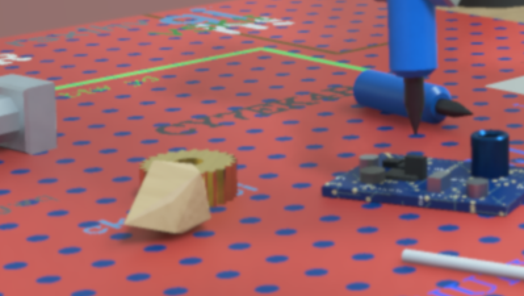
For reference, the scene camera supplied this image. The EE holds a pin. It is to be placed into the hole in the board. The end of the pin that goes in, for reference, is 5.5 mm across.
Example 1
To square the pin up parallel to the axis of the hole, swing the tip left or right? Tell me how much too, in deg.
left, 1°

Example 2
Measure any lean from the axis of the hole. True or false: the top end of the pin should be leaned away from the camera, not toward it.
False

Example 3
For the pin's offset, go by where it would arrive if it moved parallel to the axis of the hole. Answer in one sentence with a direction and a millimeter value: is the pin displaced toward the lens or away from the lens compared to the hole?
It is displaced 32 mm toward the lens.
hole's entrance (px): (489, 133)
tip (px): (415, 134)
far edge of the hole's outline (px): (489, 130)
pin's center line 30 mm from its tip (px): (411, 20)
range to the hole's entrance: 46.0 cm
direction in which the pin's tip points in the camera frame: [0.03, 1.00, -0.01]
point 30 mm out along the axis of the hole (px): (488, 30)
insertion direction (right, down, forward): [0.00, 0.99, 0.12]
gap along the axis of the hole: 9 mm
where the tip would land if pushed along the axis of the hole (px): (416, 166)
